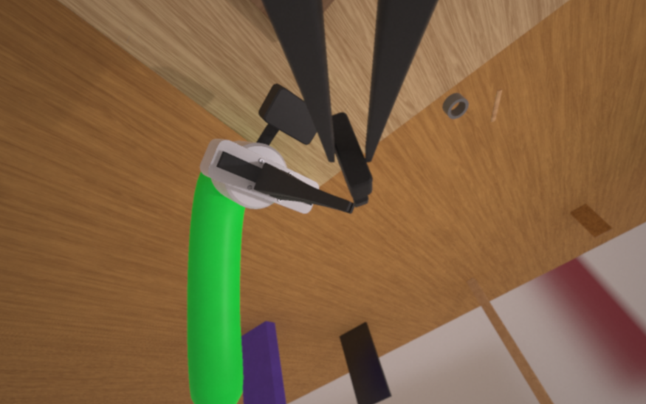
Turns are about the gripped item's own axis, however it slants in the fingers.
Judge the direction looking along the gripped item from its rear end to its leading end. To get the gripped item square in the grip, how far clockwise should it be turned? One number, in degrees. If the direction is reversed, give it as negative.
+20
